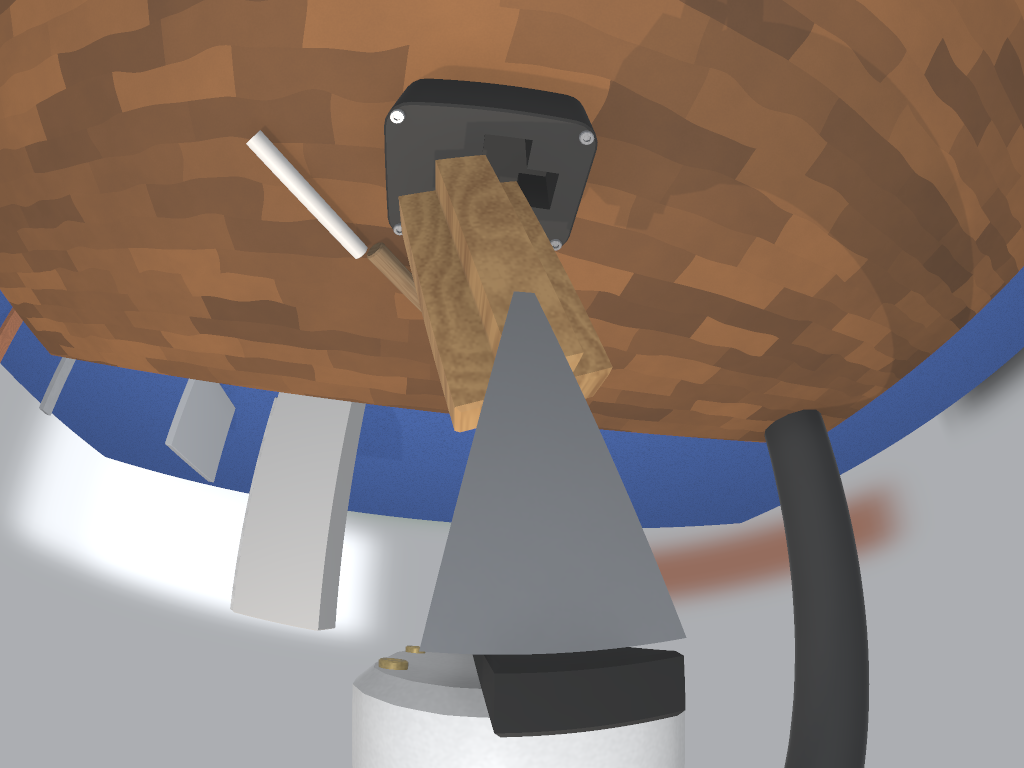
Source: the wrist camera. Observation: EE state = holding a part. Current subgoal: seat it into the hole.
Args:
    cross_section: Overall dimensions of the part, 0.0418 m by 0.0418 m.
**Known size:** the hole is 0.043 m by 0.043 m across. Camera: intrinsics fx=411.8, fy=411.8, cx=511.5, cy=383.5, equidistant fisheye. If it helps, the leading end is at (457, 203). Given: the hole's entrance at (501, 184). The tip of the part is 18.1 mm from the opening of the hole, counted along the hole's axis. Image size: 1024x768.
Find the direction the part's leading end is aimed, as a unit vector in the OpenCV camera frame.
[-0.32, -0.87, 0.38]
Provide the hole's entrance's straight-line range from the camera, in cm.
16.9 cm
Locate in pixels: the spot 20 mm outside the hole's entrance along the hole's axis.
(499, 211)
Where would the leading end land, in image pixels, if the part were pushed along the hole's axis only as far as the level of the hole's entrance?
(461, 179)
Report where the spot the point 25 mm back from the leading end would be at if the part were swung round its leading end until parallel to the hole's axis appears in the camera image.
(449, 245)
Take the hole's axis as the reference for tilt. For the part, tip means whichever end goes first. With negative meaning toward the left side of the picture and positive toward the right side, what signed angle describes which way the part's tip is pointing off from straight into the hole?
-19°
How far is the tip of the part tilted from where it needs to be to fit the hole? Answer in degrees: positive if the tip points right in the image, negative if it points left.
-19°
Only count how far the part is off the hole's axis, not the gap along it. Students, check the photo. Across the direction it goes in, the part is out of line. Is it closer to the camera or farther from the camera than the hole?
Closer
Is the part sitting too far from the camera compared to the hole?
No
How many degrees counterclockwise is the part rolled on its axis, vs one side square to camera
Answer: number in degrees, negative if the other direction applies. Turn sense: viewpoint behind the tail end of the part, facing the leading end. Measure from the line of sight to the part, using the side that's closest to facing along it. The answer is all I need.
-18
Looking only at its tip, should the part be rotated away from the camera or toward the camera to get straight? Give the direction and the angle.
Away from the camera, 6°
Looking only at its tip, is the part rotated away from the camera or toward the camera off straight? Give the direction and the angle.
Toward the camera, 6°
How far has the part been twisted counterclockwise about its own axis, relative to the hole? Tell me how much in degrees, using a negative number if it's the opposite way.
2
